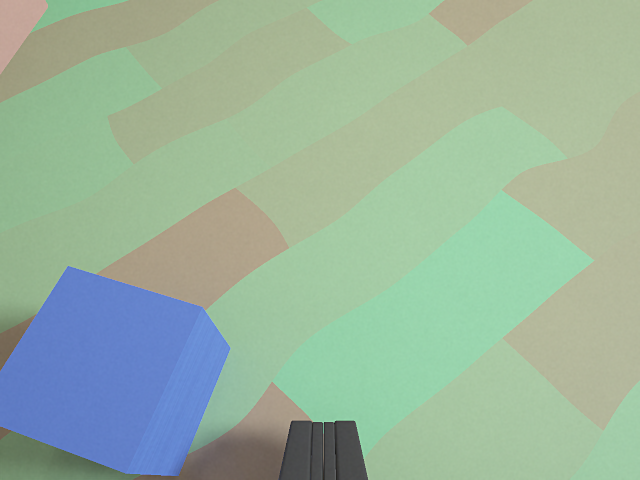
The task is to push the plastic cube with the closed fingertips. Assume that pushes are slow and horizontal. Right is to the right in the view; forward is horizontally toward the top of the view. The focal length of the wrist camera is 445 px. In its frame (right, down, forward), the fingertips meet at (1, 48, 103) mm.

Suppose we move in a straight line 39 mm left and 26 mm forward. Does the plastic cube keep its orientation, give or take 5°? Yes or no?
No

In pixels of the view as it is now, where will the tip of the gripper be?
(171, 338)

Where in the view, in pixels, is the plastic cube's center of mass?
(125, 375)

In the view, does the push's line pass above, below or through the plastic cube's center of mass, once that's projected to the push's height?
Above it
